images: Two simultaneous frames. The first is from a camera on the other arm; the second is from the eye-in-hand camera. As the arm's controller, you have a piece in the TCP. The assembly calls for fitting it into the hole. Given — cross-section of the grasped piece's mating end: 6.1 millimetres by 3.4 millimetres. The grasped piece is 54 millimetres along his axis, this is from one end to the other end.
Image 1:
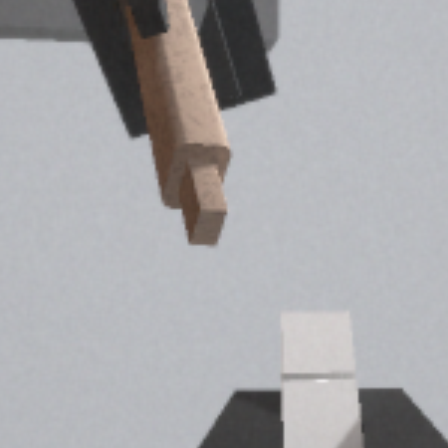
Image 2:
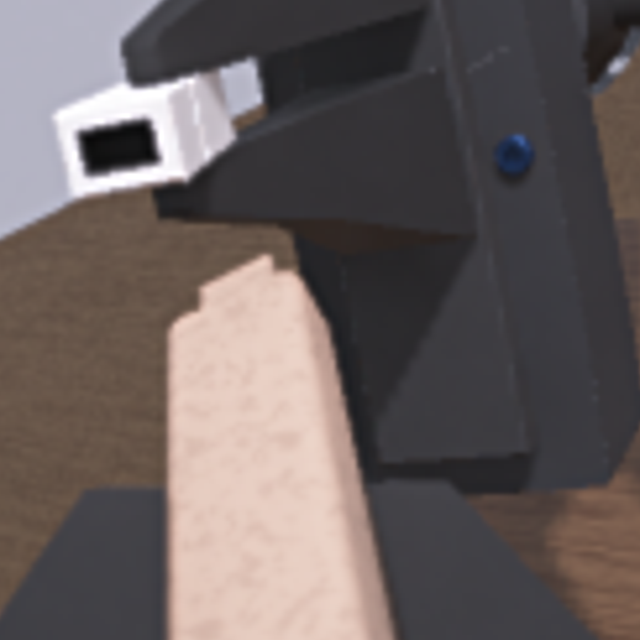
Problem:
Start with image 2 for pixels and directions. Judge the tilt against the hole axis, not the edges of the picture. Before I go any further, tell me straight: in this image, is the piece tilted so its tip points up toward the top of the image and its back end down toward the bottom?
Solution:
Yes

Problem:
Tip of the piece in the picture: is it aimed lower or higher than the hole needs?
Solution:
higher

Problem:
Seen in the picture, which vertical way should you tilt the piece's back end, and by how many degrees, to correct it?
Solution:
Up, 11°

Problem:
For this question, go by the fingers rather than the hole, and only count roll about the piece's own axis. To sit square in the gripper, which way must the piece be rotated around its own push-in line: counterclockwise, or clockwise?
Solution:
It must be rotated clockwise, by 28 degrees.

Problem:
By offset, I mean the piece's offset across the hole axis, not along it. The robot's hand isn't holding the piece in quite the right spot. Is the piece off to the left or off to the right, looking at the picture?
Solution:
It's off to the right.

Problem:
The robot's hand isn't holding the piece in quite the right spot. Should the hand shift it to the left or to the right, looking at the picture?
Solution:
It should shift it to the left.

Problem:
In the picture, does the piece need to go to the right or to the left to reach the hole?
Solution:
It needs to go to the left.

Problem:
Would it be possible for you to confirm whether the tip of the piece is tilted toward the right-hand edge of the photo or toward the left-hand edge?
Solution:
It is tilted toward the left-hand edge.

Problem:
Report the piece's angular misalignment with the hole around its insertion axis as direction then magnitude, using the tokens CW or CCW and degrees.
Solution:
CCW 15

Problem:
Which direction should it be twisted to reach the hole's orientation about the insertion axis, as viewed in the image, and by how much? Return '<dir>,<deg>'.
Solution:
clockwise,15

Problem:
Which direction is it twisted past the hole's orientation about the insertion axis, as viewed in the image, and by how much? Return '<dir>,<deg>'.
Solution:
counterclockwise,15

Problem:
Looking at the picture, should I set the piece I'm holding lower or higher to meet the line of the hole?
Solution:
higher
